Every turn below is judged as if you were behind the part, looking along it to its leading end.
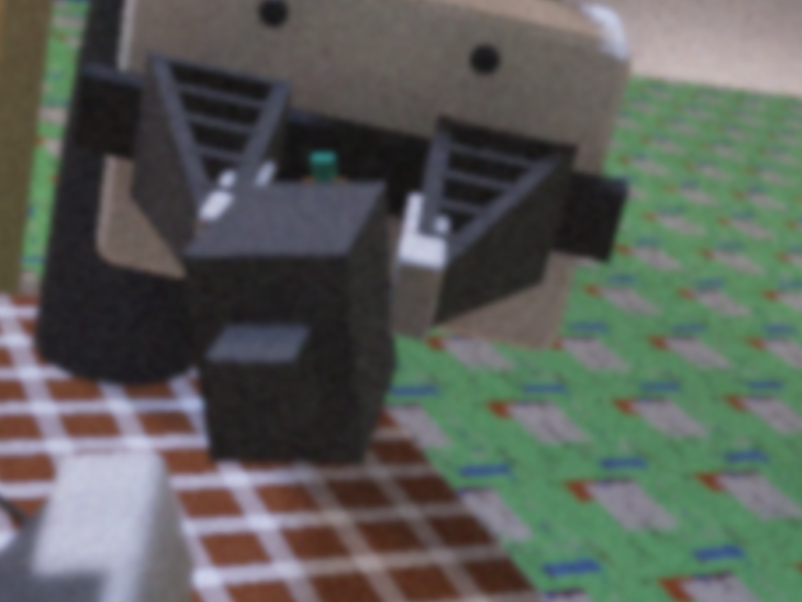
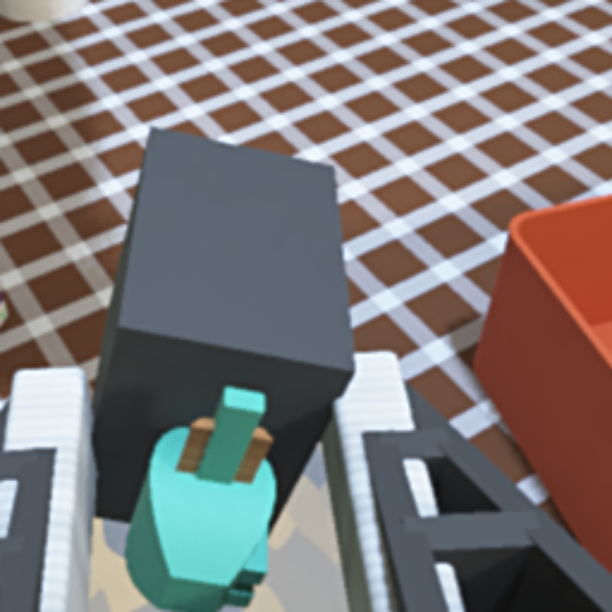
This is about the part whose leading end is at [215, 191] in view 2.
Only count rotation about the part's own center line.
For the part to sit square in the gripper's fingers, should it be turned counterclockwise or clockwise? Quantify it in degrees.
15° counterclockwise
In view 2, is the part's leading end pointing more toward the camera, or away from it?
Away
